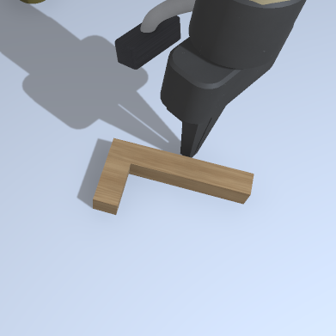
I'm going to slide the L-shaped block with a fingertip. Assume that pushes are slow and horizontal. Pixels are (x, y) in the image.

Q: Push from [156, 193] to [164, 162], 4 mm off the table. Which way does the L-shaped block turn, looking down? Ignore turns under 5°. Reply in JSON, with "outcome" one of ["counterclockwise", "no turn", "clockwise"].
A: {"outcome": "no turn"}
